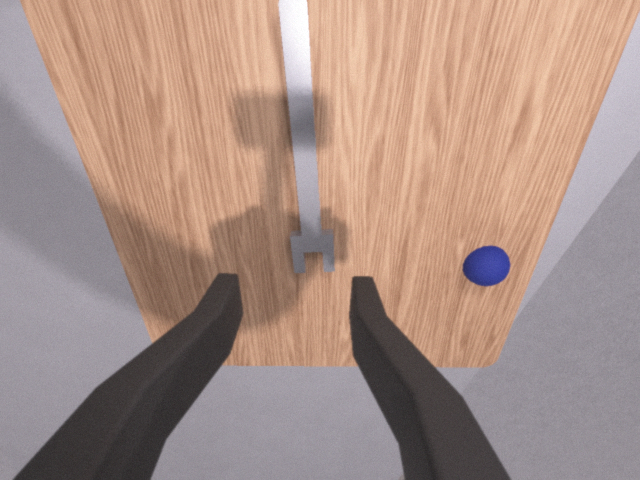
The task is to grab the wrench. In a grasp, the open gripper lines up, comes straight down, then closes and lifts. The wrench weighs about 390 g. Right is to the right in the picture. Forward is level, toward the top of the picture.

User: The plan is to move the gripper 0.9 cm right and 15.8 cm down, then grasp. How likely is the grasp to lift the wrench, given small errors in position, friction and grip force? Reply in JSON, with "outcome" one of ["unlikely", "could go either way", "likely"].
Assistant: {"outcome": "could go either way"}
